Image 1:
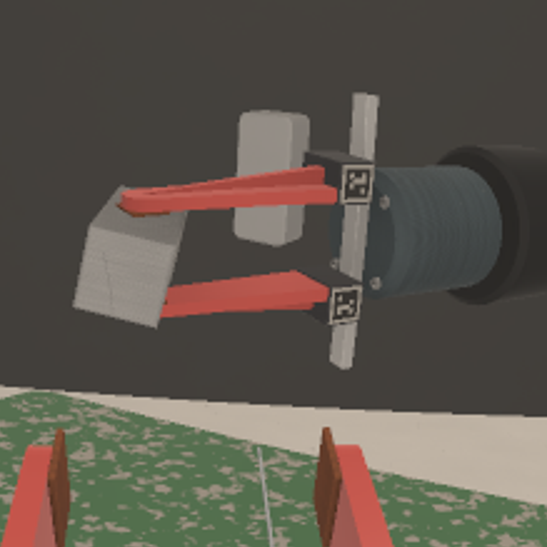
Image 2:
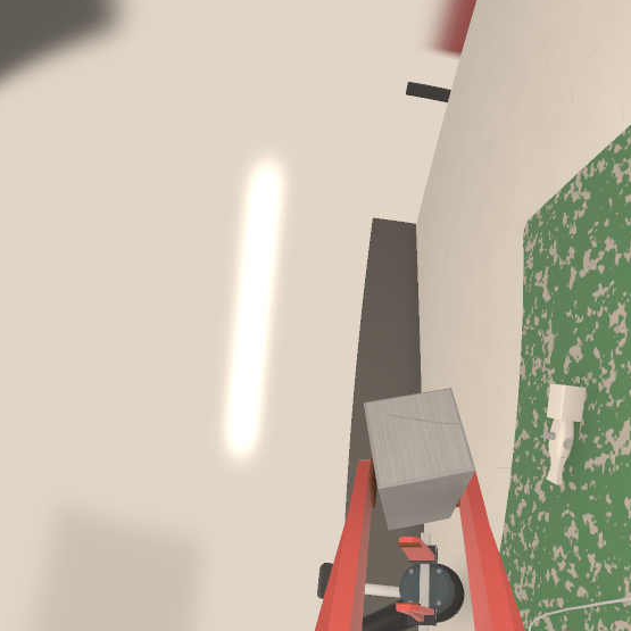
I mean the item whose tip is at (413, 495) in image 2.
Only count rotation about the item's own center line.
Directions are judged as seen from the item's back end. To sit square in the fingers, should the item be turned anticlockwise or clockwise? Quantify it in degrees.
11 deg clockwise
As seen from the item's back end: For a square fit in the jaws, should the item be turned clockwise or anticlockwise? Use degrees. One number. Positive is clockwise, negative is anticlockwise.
11
